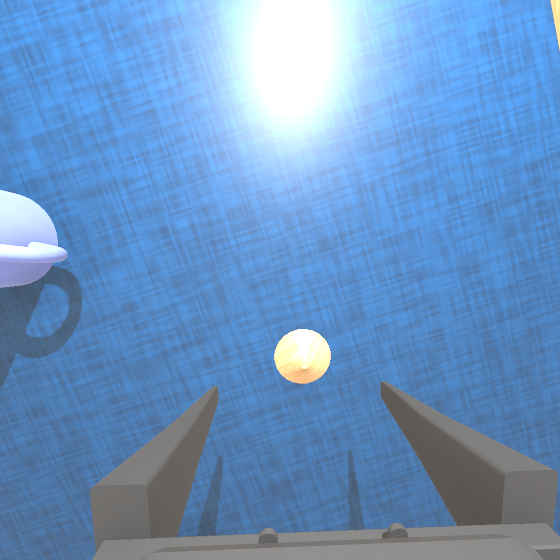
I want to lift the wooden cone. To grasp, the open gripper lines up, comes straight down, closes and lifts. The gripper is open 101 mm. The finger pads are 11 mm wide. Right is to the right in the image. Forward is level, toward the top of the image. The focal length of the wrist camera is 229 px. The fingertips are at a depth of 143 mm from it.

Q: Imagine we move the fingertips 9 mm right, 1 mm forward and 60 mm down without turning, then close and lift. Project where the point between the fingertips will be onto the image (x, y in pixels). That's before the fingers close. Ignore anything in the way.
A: [302, 350]

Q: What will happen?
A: It slips out of the fingers as they lift.

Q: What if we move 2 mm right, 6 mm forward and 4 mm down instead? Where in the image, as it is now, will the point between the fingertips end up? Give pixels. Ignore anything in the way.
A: [301, 378]

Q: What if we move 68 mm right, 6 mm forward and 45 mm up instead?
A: [468, 436]

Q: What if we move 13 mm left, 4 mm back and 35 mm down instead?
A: [277, 369]

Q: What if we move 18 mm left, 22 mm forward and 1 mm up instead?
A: [271, 357]

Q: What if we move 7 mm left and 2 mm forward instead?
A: [289, 388]

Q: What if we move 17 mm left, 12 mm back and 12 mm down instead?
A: [272, 397]

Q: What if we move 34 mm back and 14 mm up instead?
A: [302, 461]
